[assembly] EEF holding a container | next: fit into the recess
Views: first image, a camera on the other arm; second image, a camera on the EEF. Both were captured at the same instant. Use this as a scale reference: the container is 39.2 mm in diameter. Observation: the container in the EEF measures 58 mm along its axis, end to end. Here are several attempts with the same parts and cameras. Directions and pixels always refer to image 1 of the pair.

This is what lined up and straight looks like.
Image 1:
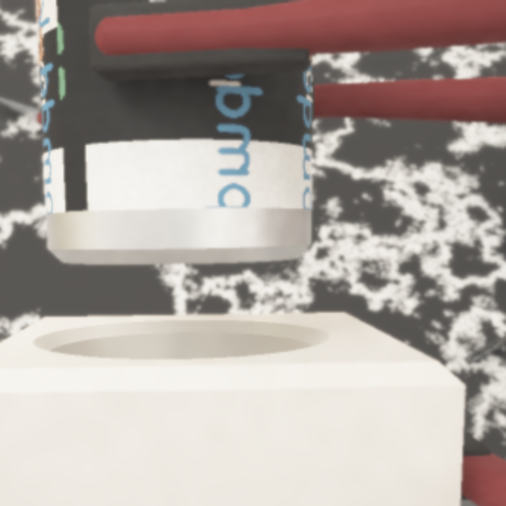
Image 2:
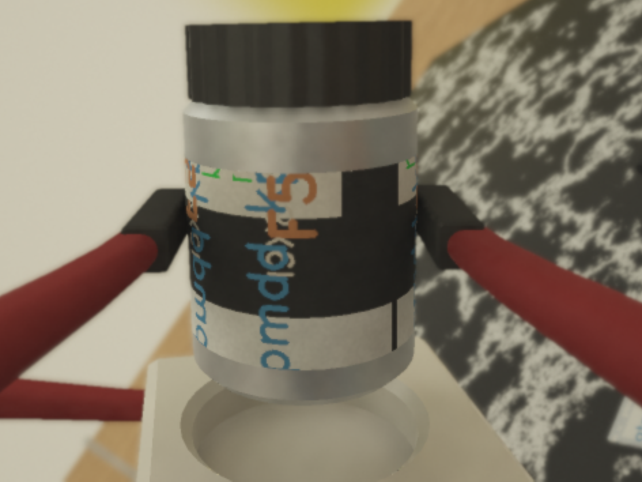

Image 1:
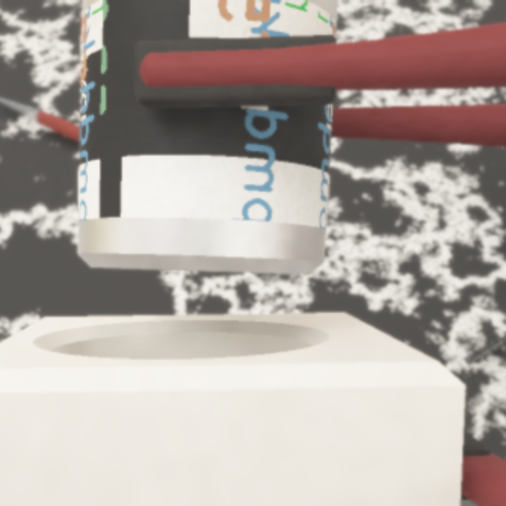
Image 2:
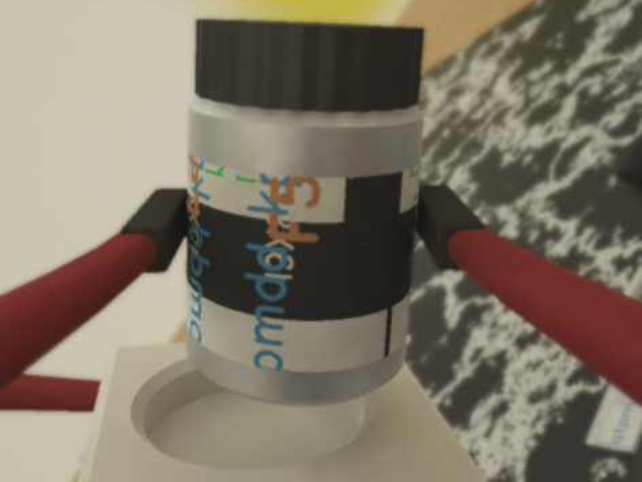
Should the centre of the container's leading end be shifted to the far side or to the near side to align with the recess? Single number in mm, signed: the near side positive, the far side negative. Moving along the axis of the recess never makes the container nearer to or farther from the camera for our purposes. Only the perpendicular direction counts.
7.3
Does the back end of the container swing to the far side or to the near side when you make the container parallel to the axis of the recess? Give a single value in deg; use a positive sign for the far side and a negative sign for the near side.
-3
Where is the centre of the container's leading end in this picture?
(200, 270)

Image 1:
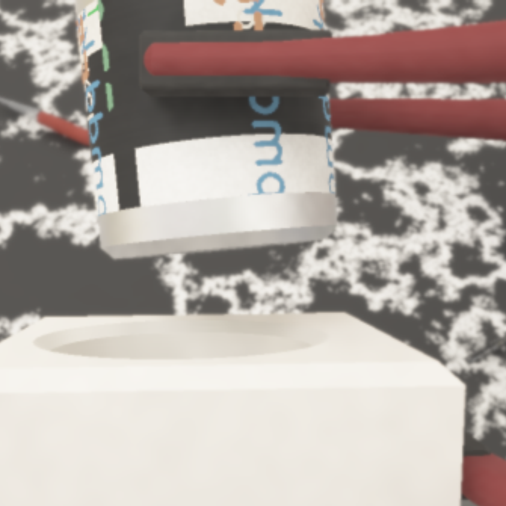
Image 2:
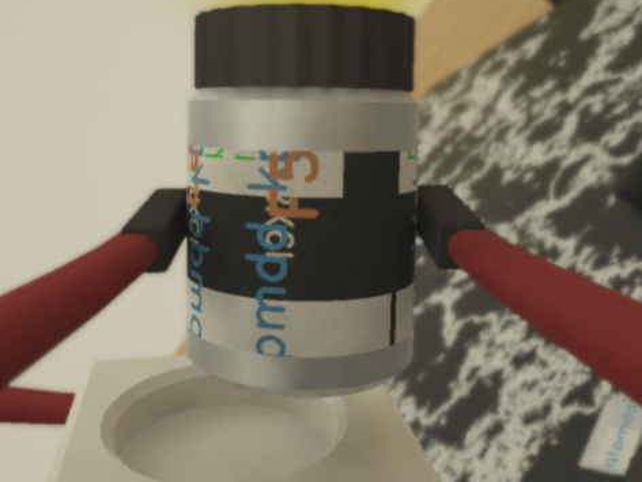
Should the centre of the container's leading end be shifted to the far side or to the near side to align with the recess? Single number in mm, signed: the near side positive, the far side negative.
12.7
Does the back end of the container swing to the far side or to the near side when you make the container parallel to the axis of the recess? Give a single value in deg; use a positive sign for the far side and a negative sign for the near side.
-2
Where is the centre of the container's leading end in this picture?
(219, 249)

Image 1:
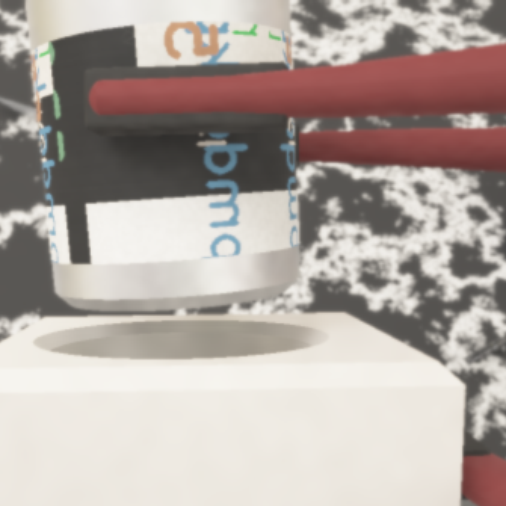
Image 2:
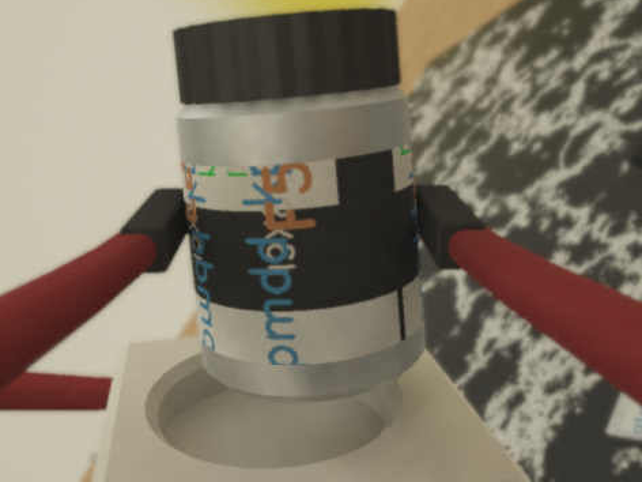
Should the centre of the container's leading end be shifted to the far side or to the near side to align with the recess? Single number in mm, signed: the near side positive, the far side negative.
7.5
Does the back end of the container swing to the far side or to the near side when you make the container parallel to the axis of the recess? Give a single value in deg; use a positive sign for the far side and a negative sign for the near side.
3
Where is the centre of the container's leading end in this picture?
(178, 294)
